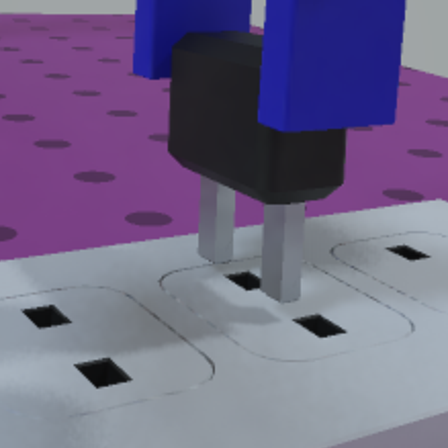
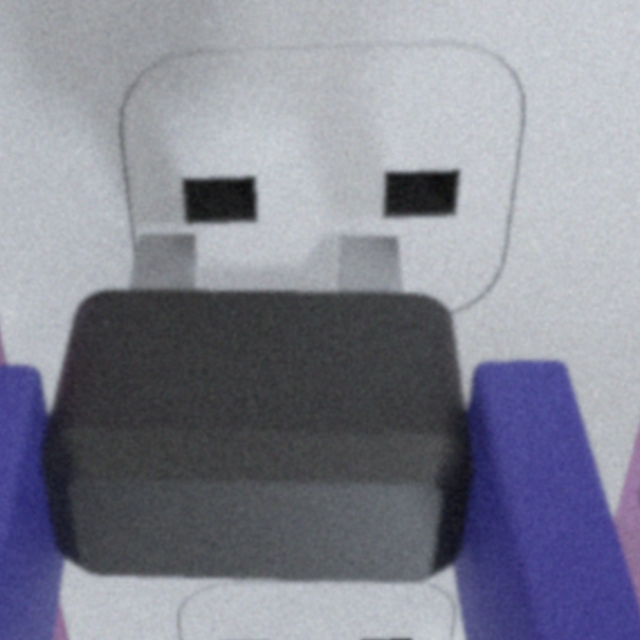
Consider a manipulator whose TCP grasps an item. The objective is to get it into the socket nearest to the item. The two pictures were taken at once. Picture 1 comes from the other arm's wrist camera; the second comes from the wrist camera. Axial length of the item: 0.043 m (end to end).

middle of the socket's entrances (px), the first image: (281, 302)
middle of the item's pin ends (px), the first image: (245, 277)
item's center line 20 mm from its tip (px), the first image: (250, 169)
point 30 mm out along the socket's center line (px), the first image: (294, 139)
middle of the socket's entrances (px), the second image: (320, 197)
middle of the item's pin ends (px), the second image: (268, 247)
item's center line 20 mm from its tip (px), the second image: (262, 360)
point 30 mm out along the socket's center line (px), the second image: (334, 369)
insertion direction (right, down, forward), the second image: [0.01, -0.70, 0.71]
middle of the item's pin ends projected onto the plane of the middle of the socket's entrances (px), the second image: (267, 231)
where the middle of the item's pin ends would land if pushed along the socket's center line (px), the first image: (244, 293)
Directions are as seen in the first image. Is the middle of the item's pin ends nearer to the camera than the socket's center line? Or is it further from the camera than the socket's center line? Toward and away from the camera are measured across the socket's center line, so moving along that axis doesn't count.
further
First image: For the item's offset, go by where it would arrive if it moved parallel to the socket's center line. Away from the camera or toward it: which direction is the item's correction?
Toward the camera.
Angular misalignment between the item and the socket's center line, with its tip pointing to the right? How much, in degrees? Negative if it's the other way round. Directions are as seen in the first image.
1
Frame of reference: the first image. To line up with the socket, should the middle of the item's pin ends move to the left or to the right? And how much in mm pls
7 mm right
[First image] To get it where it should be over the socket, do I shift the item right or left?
right
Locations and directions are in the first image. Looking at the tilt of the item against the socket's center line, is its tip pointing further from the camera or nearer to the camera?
nearer
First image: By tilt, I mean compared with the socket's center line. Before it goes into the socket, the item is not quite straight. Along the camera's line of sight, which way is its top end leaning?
Away from the camera
